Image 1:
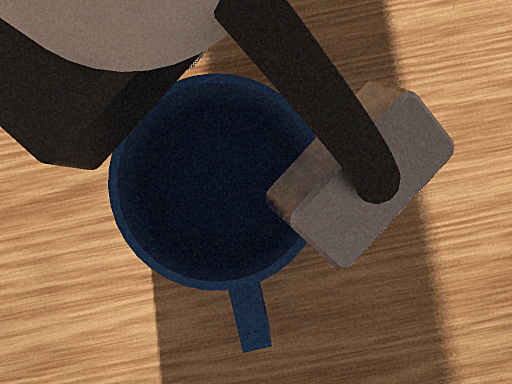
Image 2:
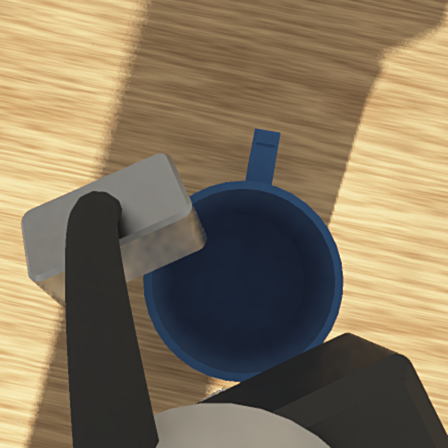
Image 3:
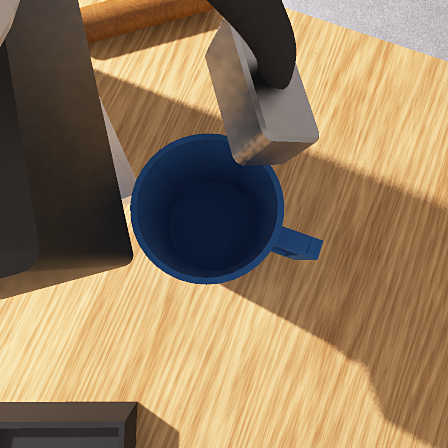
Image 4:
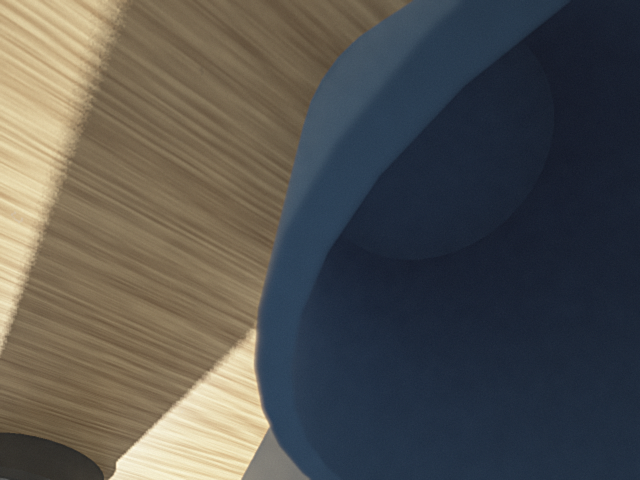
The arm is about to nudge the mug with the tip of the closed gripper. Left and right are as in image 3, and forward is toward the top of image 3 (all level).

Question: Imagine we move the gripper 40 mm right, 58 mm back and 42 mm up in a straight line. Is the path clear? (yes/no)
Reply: no
